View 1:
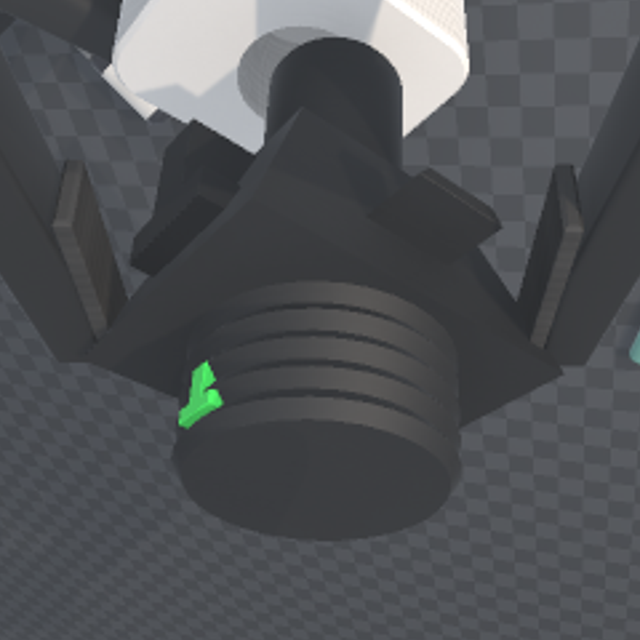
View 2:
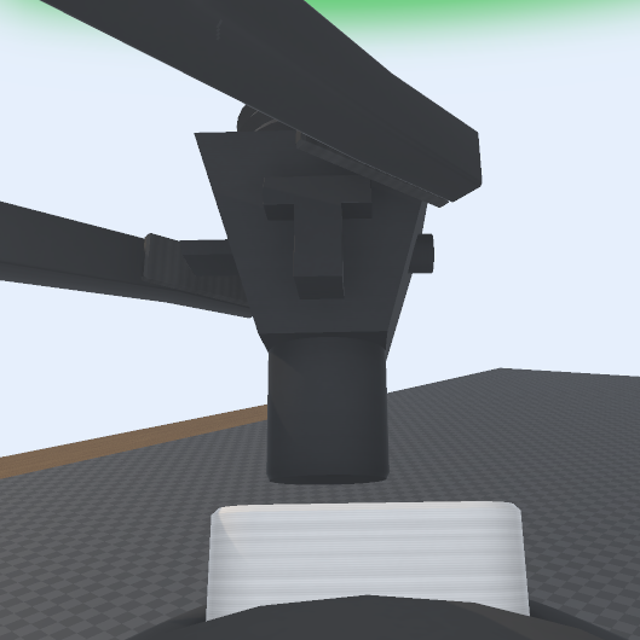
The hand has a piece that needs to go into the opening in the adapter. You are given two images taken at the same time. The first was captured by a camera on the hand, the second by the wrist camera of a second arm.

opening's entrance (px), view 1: (302, 81)
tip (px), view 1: (336, 90)
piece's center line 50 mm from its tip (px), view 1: (322, 359)
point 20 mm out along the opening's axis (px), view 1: (299, 174)
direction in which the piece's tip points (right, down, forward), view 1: [0.03, -0.85, 0.52]
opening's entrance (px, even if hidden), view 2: (366, 516)
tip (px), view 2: (328, 480)
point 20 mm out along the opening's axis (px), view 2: (364, 396)
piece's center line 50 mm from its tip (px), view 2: (326, 208)
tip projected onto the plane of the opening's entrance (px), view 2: (328, 518)
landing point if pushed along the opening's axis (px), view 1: (336, 63)

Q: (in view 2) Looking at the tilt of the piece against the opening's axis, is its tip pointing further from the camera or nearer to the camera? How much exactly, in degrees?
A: further, 2°

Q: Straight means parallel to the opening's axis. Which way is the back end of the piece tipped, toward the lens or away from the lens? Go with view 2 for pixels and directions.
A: Toward the lens

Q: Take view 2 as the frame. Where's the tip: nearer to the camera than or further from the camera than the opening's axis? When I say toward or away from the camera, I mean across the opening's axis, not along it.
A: further
